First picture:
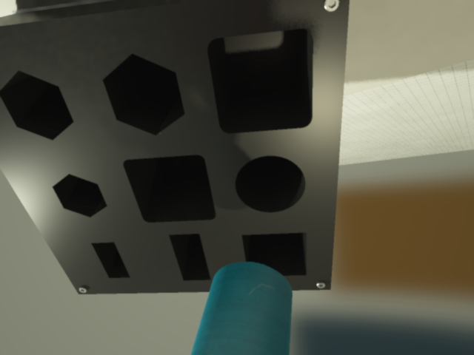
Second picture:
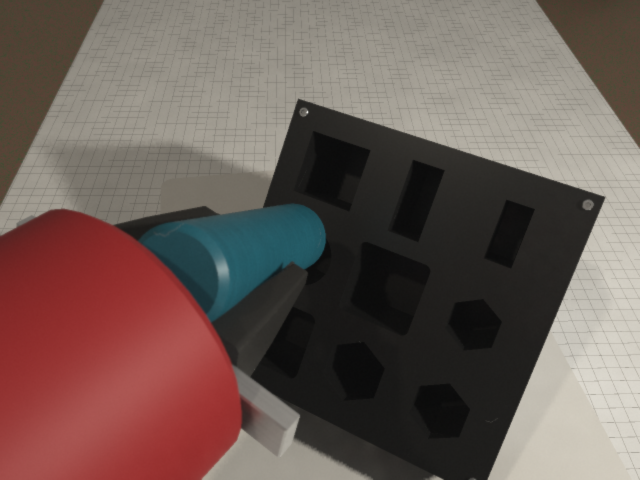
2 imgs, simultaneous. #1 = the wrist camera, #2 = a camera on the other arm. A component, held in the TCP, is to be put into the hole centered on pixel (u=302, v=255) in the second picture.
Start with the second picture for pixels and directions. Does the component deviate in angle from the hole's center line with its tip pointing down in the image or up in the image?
Up
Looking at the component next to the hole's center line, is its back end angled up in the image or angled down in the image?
Down
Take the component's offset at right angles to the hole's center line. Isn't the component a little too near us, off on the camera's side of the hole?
Yes
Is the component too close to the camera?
Yes.
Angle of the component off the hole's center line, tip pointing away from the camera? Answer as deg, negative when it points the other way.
5
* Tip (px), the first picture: (252, 285)
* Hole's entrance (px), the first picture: (270, 185)
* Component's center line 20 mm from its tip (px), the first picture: (243, 337)
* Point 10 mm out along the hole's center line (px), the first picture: (270, 199)
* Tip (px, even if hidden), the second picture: (294, 236)
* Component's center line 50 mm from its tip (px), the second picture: (253, 251)
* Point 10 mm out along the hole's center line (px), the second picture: (295, 256)
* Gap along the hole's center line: 4.11 cm
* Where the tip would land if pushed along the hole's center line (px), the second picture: (325, 233)
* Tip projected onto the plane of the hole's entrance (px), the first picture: (255, 211)
